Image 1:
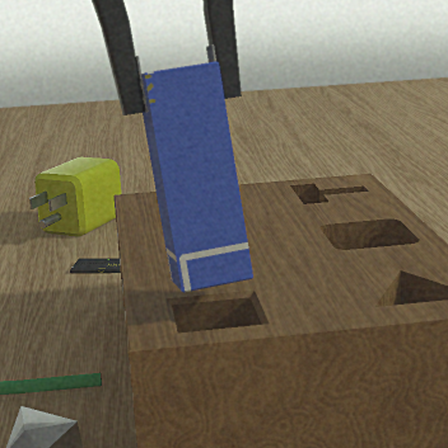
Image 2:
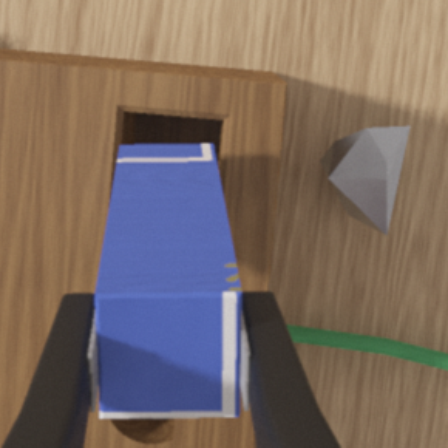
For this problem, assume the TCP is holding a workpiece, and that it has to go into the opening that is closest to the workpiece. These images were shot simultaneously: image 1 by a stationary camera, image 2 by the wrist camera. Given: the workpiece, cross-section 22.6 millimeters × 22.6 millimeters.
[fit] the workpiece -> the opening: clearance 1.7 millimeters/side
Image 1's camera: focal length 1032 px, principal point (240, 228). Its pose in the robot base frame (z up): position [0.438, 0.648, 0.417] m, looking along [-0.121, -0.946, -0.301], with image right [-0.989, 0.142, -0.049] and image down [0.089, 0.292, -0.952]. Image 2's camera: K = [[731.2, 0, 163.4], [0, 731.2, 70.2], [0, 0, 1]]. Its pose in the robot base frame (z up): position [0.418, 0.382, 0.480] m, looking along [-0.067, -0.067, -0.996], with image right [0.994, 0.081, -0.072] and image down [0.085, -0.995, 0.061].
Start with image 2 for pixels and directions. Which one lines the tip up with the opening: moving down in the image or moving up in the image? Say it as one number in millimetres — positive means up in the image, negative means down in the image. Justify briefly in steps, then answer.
Tip at (167, 186), opening at (169, 166)
Gap along the axis ≈ 9.1 mm
Pushed straight in, it lands at (169, 179)
Its miss has a component of 12.9 px down in the image
Scale that way ≈ 3.83 px/mm
Offset = 12.9 / 3.83 = 3.4 mm
Final answer: 3.4

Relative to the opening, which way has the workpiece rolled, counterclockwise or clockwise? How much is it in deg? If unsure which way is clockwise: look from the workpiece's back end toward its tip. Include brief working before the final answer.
Across its tip, its midline runs from (123, 187) to (210, 186)
Matched to the opening, that would run from (123, 183) to (210, 189)
So it's rolled about 5° counterclockwise
Final answer: 5 degrees counterclockwise

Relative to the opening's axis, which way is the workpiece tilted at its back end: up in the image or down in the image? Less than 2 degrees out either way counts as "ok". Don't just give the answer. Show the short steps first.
Tip at (167, 186)
50 mm back along its center line: (168, 298)
If it were straight, that would be at (147, 248)
The difference has a component of 51.1 px down in the image
At about 5.48 px/mm, that's 51.1 / 5.48 = 9.3 mm
Its back end leans asin(9.3 / 50) = 11° that way, so its tip points up in the image
Final answer: Down

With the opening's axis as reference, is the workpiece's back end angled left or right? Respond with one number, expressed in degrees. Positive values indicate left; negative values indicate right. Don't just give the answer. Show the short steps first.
Tip at (167, 186)
50 mm back along its center line: (168, 298)
If it were straight, that would be at (147, 248)
The difference has a component of 19.9 px right
At about 5.56 px/mm, that's 19.9 / 5.56 = 3.6 mm
Its back end leans asin(3.6 / 50) = 4° that way, so its tip points left
Final answer: -4

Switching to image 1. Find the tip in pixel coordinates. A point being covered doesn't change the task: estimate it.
(211, 280)

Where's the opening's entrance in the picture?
(215, 310)

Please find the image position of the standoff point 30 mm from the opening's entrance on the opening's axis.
(210, 220)

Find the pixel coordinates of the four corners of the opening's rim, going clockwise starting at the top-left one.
(171, 300), (250, 292), (262, 322), (177, 330)

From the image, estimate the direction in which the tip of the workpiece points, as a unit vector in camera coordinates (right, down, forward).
[0.16, 0.98, 0.14]

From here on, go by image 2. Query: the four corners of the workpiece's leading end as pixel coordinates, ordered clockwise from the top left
(122, 146), (210, 145), (210, 226), (124, 227)

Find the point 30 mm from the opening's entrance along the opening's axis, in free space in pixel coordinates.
(160, 192)

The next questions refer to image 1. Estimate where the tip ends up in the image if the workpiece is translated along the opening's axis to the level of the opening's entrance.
(213, 307)
